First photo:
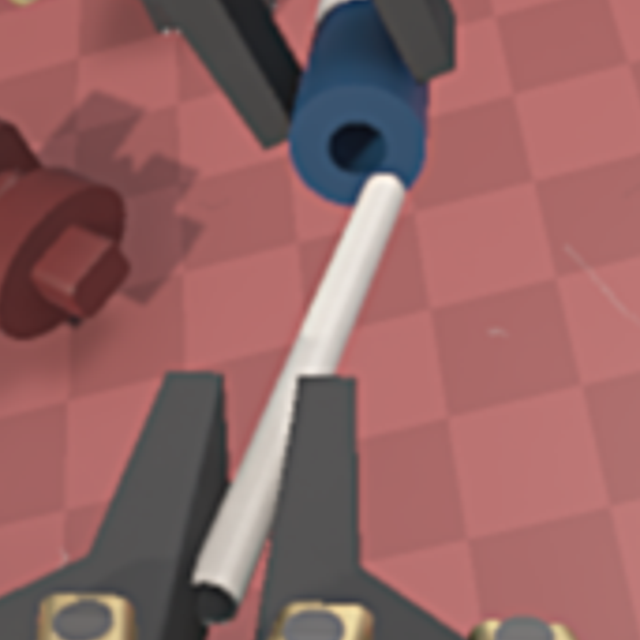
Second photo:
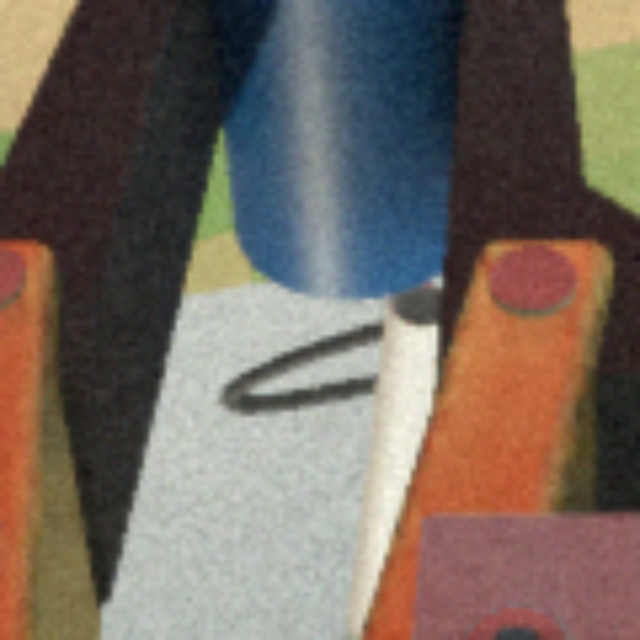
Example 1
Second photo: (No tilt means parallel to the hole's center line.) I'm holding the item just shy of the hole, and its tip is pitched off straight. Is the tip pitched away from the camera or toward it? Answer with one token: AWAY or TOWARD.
AWAY
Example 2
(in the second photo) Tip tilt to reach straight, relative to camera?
2° toward the camera.
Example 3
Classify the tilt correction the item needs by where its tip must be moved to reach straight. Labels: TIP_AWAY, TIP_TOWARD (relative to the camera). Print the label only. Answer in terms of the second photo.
TIP_TOWARD
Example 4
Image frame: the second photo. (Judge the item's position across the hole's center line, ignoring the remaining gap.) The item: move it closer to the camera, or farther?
Closer
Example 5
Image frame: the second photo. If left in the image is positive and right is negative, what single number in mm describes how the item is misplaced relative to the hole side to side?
-3.9 mm
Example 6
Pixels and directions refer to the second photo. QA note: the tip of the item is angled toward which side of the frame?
Right
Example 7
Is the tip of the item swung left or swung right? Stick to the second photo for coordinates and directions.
It's swung right.
